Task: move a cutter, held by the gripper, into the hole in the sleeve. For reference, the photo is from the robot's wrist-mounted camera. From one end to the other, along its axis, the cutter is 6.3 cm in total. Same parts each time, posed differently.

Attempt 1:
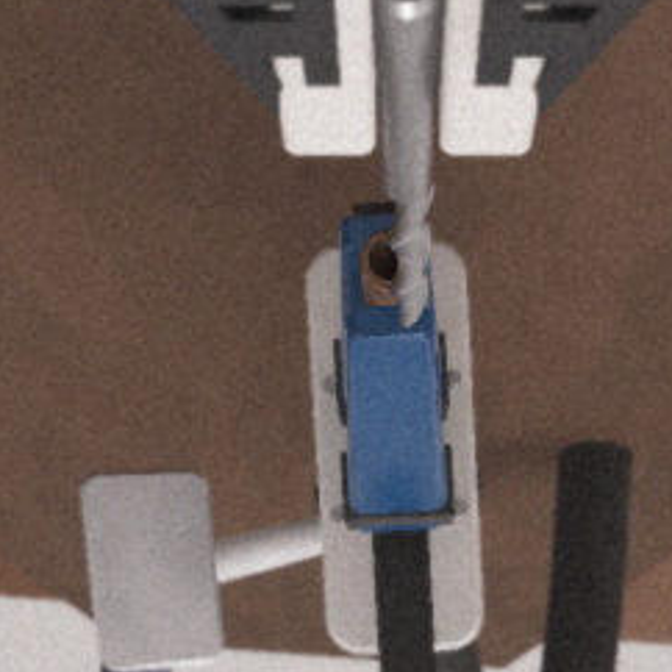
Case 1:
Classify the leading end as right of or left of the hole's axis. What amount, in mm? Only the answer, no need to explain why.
2.4 mm right
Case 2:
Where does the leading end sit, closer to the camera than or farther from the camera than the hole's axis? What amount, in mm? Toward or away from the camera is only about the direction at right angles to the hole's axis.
7.2 mm closer
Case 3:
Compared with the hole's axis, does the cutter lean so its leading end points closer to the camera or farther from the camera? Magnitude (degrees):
0°

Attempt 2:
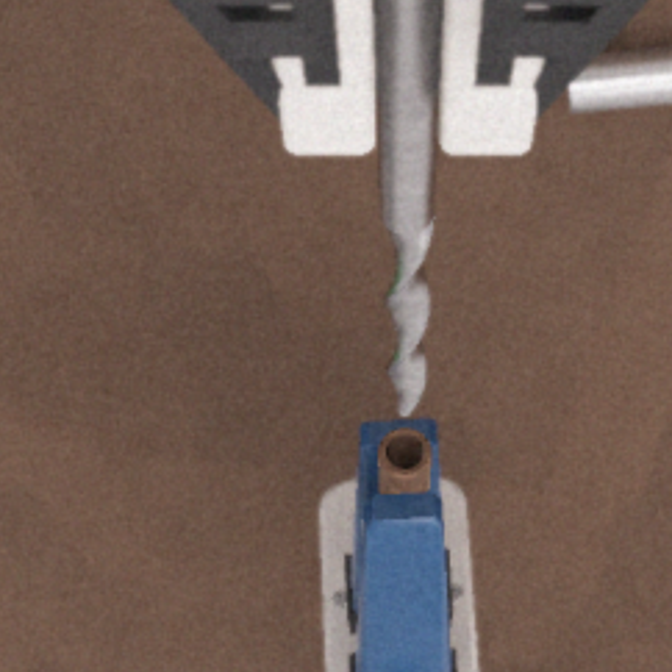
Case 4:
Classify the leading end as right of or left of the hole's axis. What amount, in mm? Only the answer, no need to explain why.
0.0 mm
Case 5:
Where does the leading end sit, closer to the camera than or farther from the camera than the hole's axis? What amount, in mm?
0.0 mm
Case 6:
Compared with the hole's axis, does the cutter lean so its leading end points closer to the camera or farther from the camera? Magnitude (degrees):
0°

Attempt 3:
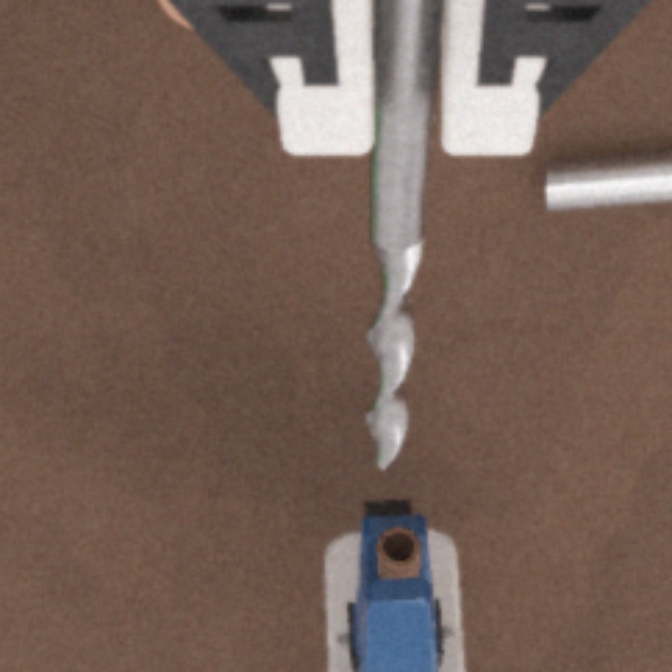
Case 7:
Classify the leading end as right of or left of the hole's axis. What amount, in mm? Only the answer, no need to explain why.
1.9 mm left
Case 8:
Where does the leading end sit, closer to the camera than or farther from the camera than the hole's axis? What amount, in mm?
5.7 mm closer
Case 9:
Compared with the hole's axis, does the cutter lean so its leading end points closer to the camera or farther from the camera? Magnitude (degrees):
10° closer
